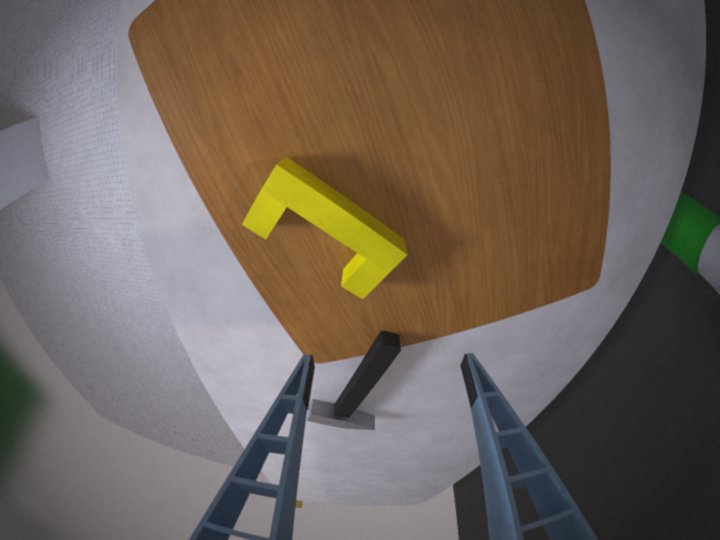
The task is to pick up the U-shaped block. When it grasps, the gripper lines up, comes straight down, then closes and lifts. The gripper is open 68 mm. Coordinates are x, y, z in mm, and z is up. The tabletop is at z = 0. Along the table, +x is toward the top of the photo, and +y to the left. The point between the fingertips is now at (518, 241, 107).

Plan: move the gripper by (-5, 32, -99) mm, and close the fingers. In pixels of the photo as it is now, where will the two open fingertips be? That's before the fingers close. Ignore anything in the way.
(292, 255) and (383, 255)

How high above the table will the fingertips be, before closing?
8 mm

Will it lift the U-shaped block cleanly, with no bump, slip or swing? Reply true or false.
false
